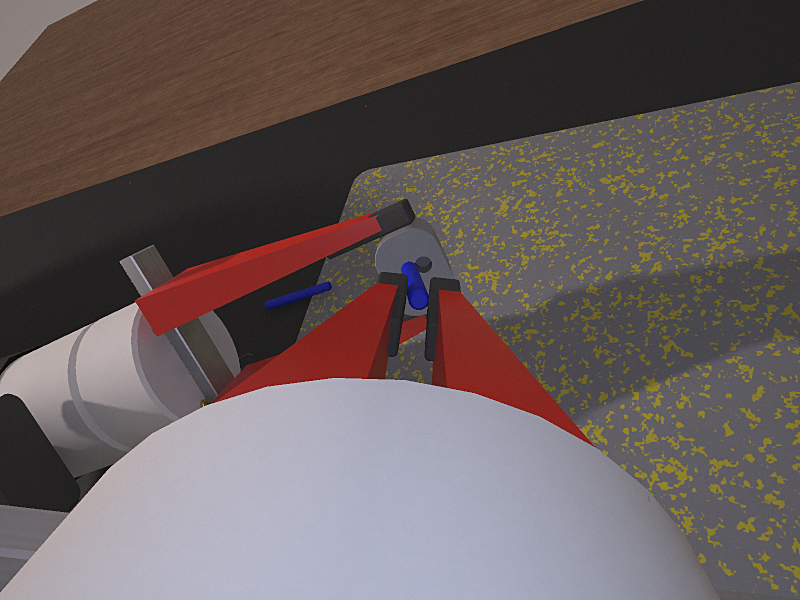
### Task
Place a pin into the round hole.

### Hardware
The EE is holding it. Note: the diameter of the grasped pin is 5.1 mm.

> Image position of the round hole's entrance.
[423, 264]
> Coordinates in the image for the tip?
[409, 269]
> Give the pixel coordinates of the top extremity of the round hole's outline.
[423, 256]
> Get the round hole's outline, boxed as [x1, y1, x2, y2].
[415, 256, 432, 272]
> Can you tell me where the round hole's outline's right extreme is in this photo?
[432, 264]
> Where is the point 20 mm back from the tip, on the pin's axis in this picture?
[413, 282]
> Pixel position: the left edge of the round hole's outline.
[415, 264]
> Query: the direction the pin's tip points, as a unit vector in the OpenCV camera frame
[-0.04, -0.23, 0.97]
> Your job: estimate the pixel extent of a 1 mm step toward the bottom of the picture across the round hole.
3.1
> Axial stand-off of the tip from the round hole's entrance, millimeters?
Unclear from nearly end-on: about 0 to 12 mm. A side view would settle it.
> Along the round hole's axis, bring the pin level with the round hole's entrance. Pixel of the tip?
[409, 264]
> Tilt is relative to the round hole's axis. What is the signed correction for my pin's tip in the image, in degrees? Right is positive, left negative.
3°
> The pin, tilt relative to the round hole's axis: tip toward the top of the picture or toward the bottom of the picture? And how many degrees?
3 degrees down
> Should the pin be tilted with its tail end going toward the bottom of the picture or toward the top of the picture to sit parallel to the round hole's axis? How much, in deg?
3 degrees down
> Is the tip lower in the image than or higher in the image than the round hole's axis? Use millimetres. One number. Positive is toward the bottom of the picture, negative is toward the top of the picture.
-0.1
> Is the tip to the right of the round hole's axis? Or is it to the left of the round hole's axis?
Left
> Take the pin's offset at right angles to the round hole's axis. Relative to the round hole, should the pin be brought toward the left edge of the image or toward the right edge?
It should be brought toward the right edge.
